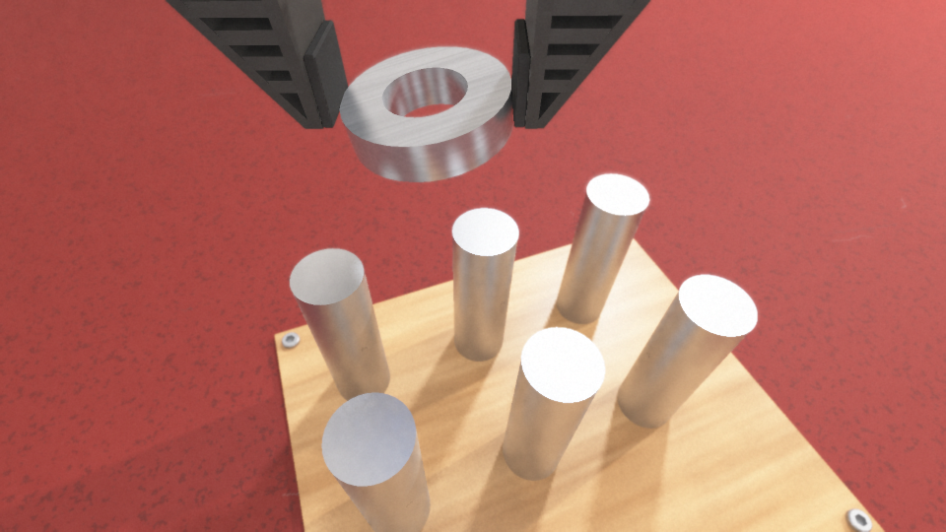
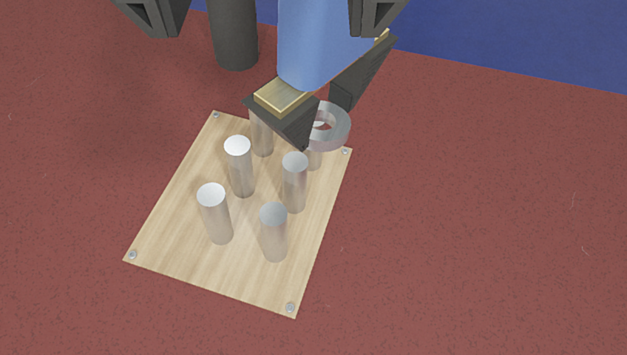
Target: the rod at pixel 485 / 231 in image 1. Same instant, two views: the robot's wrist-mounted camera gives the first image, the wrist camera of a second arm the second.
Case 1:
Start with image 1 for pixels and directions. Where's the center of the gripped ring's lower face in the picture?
[432, 127]
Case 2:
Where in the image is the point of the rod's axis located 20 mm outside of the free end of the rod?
[488, 173]
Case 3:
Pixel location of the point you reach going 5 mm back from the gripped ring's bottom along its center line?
[428, 109]
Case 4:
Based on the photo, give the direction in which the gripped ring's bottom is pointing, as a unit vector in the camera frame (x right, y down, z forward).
[0.12, 0.61, 0.79]
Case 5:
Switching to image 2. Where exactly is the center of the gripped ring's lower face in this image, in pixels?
[318, 131]
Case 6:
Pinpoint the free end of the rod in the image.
[295, 161]
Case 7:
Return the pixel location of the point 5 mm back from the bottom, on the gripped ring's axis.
[319, 125]
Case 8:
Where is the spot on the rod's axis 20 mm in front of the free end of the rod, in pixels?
[295, 143]
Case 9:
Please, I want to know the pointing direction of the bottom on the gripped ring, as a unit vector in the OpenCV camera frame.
[-0.11, 0.67, 0.74]
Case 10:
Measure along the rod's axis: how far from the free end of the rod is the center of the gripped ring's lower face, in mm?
27.2 mm
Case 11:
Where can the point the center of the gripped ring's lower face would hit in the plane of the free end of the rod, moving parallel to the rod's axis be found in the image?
[316, 156]
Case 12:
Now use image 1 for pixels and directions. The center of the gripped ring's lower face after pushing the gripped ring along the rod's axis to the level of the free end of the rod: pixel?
[437, 210]
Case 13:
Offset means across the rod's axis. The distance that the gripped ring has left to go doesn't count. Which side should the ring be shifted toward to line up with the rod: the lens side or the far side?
the lens side
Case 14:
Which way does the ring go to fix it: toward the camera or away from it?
Toward the camera, 8.1 mm.
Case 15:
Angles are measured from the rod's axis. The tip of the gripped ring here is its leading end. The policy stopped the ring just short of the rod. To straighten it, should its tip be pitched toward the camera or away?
Its tip should be pitched toward the camera.
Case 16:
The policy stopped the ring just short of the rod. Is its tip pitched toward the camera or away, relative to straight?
Its tip is pitched away from the camera.
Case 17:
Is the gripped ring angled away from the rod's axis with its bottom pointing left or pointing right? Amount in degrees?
right, 8°
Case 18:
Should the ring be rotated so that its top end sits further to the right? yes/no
yes
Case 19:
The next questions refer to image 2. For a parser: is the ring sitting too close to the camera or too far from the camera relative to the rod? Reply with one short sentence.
It is too far from the camera.
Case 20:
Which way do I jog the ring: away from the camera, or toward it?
toward
